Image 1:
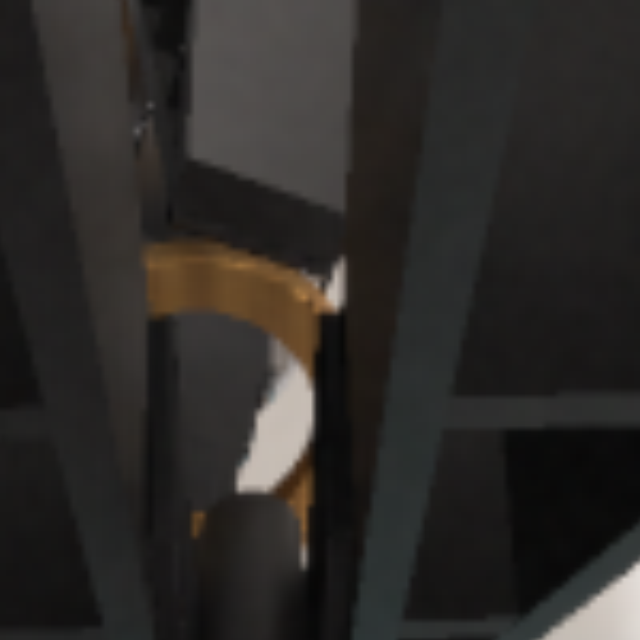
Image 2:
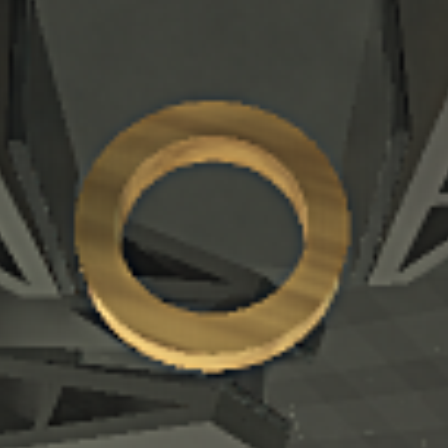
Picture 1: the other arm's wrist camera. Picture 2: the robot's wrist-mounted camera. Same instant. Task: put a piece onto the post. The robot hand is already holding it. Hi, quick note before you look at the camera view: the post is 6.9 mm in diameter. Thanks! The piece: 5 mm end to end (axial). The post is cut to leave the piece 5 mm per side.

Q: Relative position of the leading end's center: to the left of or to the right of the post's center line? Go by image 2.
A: Left

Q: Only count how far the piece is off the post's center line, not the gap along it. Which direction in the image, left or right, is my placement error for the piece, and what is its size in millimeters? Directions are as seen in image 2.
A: Left, 2.4 mm

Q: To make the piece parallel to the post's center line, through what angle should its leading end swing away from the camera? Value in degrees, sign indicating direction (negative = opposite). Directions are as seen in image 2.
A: 0

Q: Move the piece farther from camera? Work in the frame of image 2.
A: No

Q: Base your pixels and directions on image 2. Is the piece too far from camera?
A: Yes
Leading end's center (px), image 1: [197, 427]
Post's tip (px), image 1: [250, 538]
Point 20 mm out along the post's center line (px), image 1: [248, 433]
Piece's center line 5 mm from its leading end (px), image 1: [199, 404]
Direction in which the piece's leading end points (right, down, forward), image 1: [0.01, 0.45, -0.89]
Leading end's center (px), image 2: [212, 244]
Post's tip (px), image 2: [238, 328]
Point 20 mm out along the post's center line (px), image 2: [240, 255]
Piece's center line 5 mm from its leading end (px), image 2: [212, 223]
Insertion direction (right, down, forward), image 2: [0.00, 0.38, 0.92]
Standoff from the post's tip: 11.1 mm
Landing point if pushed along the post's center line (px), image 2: [213, 285]
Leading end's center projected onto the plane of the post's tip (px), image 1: [195, 486]

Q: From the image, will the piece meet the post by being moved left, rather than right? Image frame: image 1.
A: No

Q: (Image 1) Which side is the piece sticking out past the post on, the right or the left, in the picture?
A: left
